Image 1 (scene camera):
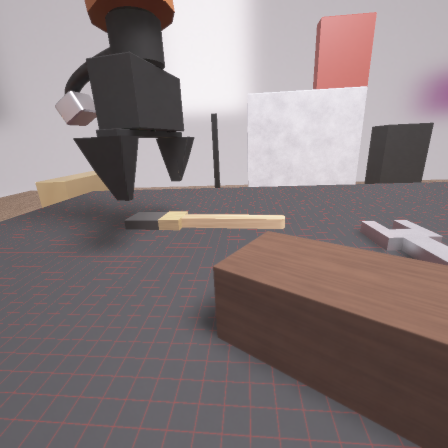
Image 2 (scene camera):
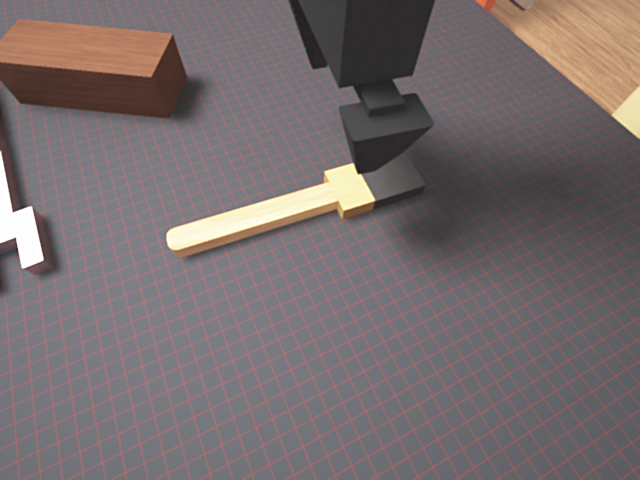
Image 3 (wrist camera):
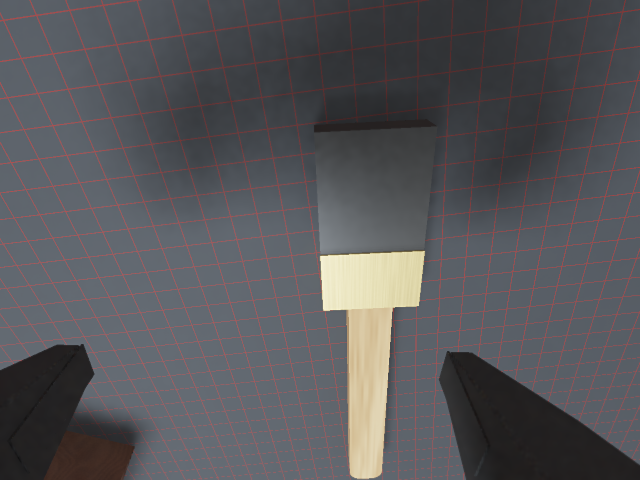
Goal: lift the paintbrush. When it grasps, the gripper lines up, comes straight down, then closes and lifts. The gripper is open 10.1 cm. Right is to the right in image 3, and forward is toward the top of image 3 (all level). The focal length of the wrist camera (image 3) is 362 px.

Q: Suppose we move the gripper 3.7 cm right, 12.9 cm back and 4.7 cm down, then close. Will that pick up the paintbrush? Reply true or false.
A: true

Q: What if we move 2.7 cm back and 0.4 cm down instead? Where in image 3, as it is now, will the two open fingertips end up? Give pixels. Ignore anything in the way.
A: [122, 408] and [425, 412]

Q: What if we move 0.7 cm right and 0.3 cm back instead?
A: [118, 367] and [465, 372]
